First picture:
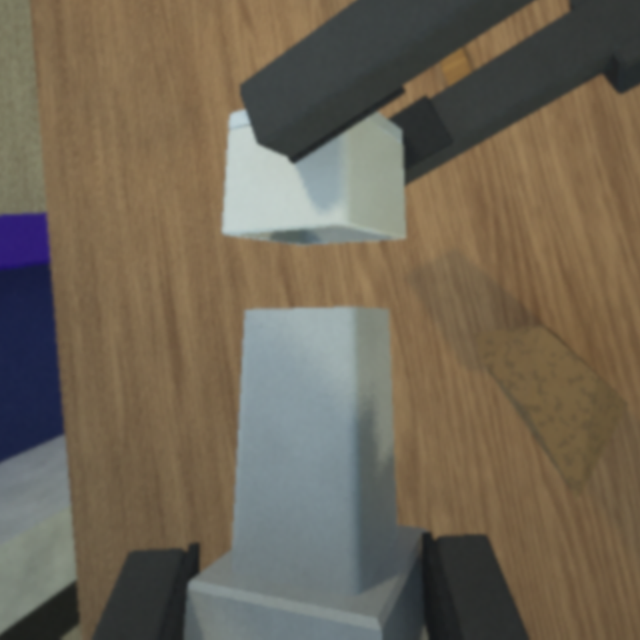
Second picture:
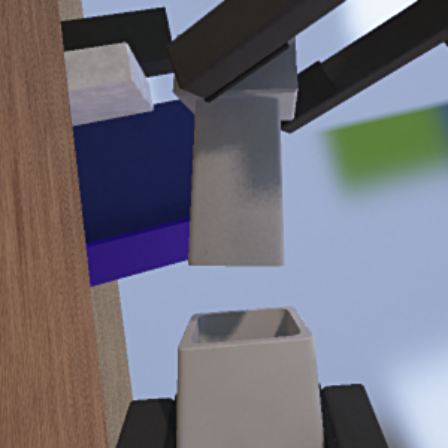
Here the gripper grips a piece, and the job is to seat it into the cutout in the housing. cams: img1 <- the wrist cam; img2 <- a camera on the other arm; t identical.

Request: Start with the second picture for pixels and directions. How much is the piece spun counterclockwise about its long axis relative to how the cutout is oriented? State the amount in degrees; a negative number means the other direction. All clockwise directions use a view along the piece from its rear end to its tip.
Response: -8

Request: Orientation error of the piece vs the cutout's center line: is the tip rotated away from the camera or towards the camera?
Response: away

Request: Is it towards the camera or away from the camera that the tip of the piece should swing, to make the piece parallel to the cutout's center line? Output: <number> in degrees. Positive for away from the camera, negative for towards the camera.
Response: -2

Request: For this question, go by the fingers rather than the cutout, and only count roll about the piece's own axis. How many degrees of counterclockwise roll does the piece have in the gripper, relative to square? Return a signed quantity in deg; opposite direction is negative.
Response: 25

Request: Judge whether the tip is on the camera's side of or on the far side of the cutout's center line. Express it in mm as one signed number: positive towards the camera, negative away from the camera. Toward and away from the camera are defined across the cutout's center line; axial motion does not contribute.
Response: 0.5

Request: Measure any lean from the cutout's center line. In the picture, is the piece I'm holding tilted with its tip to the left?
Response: Yes

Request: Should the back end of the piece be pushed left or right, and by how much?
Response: Left, 3°
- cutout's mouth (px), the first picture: (318, 236)
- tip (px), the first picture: (320, 309)
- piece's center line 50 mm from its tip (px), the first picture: (319, 558)
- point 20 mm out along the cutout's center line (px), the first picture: (317, 319)
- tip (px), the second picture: (240, 258)
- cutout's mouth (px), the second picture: (244, 323)
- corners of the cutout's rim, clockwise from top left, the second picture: (199, 314), (287, 307), (303, 334), (188, 344)
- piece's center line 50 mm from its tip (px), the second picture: (241, 106)
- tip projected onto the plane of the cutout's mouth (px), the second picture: (243, 324)
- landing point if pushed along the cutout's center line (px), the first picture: (321, 236)
